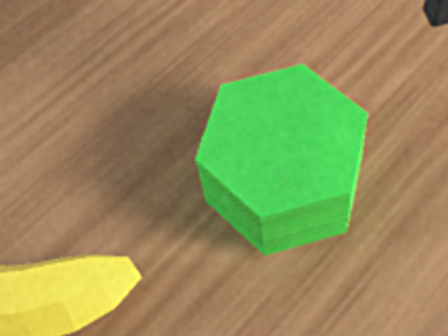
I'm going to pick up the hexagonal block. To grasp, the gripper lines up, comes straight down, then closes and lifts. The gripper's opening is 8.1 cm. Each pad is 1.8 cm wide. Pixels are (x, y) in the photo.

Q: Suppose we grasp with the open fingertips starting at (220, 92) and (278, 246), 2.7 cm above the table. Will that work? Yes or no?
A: Yes
